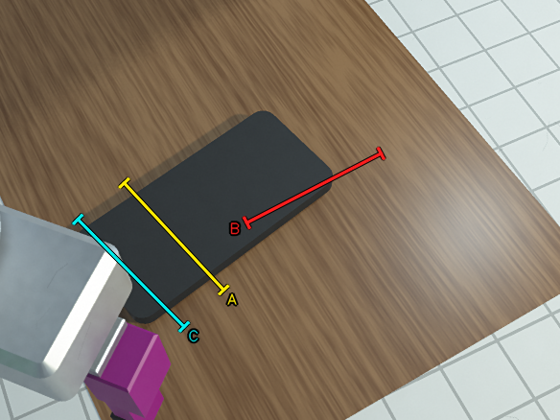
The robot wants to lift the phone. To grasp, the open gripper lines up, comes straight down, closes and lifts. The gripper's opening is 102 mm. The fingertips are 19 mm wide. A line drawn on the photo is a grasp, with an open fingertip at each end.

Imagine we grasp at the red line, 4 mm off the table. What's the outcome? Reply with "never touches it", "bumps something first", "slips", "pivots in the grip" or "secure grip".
bumps something first
